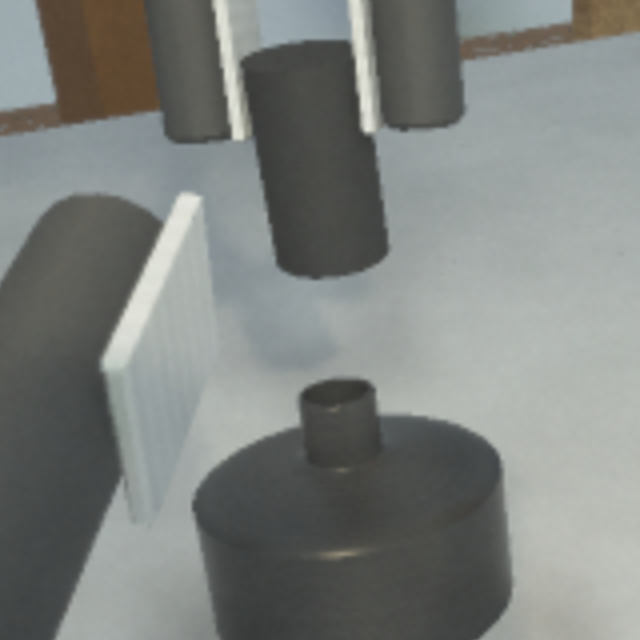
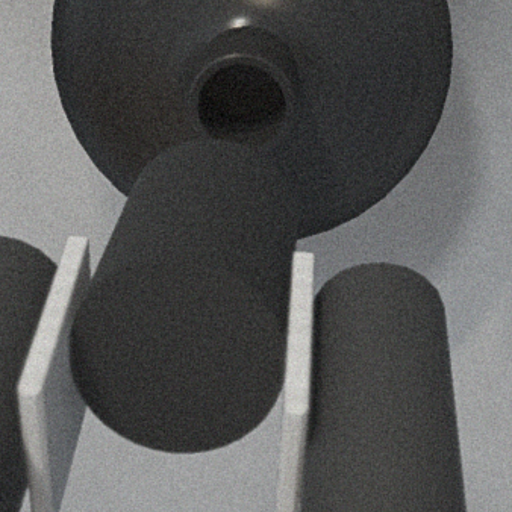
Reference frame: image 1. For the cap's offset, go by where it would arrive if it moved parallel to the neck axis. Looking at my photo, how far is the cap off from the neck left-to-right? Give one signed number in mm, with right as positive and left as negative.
+2.6 mm
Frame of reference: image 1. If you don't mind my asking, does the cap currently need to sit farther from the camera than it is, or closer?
closer
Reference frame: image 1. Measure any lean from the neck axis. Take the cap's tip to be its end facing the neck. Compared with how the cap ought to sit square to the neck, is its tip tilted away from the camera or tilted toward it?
Away from the camera
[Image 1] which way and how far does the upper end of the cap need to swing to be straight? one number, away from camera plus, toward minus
+5°
